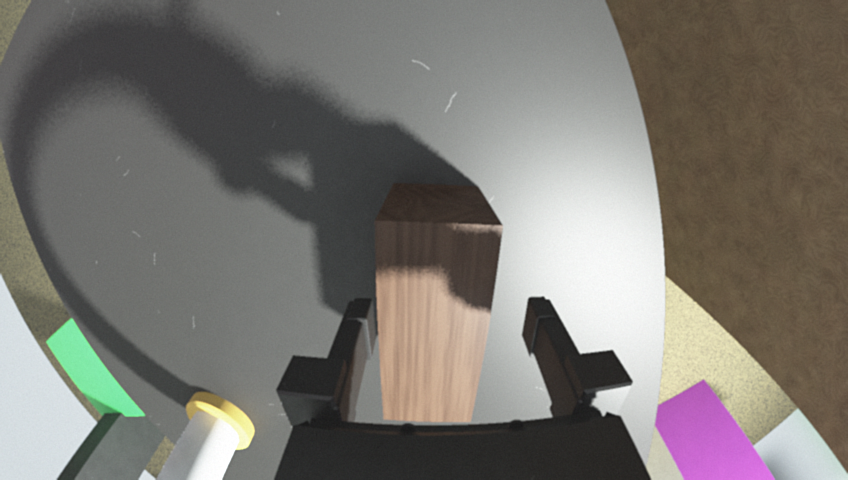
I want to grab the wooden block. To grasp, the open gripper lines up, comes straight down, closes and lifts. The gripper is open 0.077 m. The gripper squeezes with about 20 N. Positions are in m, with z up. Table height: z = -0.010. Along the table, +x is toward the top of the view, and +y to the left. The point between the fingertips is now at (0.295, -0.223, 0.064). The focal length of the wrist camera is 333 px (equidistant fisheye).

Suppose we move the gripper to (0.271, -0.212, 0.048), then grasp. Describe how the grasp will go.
It's held firmly, and lifts cleanly.

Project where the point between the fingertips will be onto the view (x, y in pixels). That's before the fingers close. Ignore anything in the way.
(428, 335)

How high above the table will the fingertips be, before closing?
0.058 m
